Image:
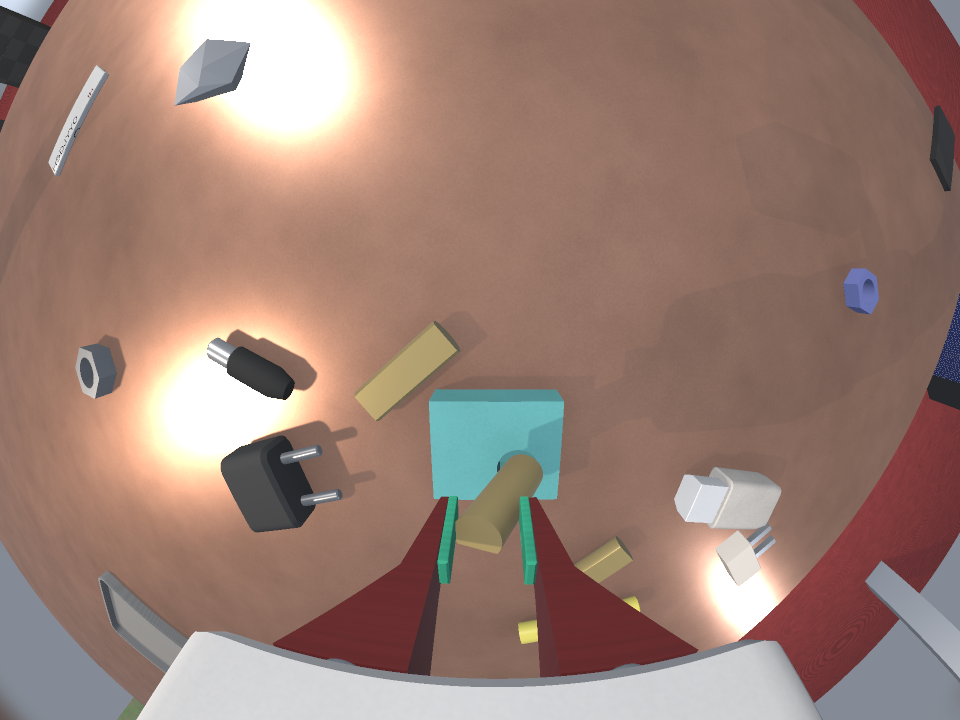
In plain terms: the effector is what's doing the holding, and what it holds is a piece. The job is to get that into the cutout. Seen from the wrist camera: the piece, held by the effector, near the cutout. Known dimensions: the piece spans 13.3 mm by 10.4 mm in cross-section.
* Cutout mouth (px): [517, 468]
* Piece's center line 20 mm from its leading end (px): [502, 503]
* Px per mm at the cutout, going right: 3.0
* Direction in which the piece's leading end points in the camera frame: [0.40, -0.18, 0.90]
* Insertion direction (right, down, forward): [0.03, -0.18, 0.98]
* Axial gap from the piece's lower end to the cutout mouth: 2.6 mm
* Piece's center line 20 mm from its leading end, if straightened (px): [528, 504]
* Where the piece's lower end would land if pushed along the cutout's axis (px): [522, 468]
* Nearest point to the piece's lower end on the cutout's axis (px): [517, 472]
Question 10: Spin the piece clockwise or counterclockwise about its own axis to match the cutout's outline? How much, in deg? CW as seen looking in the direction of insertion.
0.0 deg
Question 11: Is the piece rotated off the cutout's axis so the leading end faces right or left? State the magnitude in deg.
21.7 deg right
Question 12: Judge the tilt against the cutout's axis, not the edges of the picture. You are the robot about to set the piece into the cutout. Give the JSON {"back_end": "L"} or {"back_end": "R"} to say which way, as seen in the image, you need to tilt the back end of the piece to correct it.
{"back_end": "R"}
